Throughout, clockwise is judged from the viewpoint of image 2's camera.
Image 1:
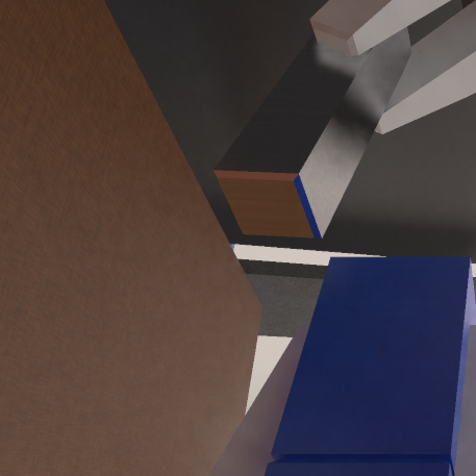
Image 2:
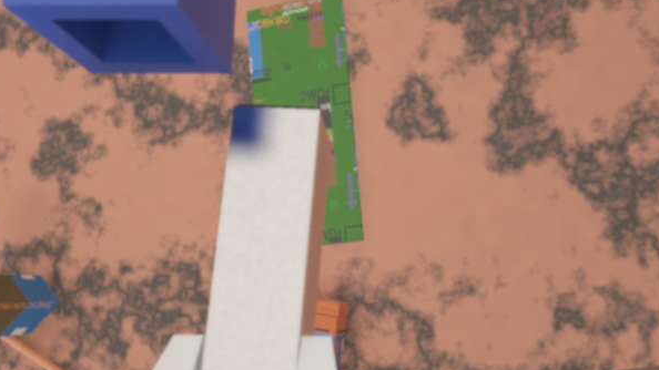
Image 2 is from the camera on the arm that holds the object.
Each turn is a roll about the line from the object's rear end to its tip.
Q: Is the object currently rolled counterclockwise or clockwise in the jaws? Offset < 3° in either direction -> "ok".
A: ok
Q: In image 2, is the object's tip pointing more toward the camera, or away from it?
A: Away
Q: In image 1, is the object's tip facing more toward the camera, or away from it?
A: Toward
